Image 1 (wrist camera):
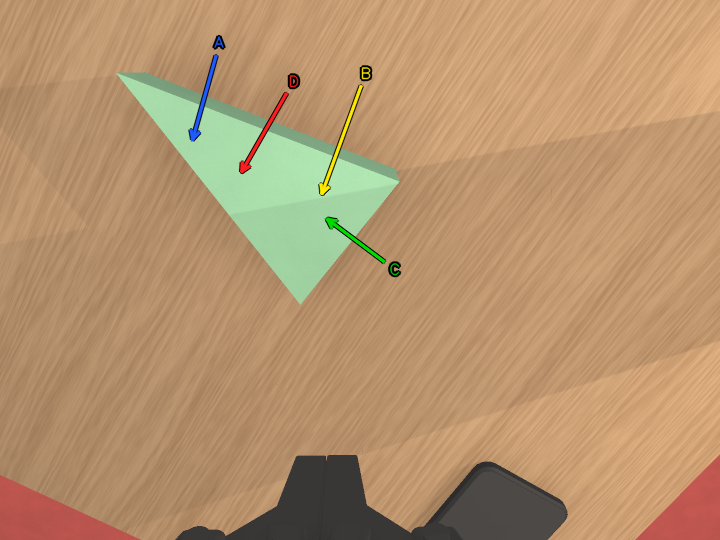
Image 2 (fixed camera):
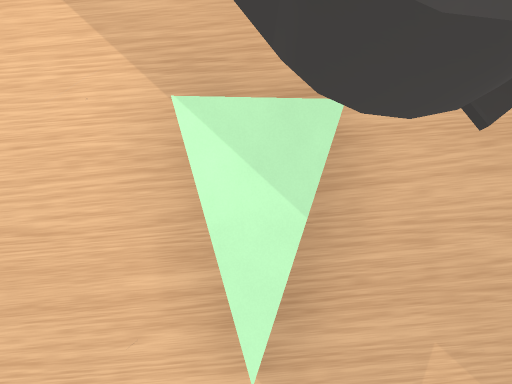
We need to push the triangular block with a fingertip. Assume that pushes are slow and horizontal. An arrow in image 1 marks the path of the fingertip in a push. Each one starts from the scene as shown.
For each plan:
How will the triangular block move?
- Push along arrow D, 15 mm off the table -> It slides, and turns counterclockwise by about 30° (seen from above).
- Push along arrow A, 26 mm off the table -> It slides, and turns counterclockwise by about 20° (seen from above).
